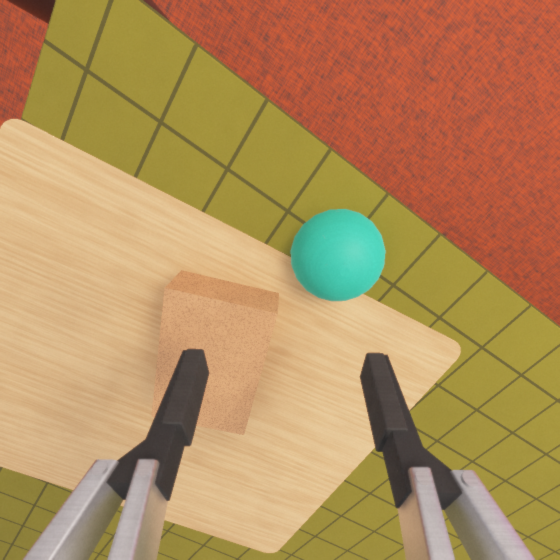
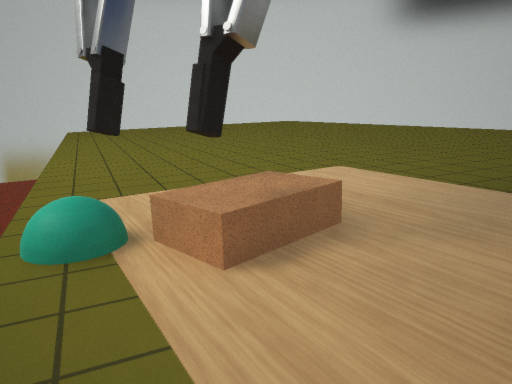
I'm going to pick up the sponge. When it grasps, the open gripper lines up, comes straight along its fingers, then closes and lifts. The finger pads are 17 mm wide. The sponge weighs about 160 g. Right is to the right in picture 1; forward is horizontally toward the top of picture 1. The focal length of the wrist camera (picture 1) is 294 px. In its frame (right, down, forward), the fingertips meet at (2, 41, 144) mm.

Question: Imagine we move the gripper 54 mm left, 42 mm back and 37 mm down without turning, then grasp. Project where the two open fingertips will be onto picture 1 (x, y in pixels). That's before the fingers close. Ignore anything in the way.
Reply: (147, 376) and (261, 379)

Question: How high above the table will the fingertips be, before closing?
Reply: 28 mm

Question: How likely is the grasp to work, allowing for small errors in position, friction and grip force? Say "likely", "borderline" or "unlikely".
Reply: unlikely
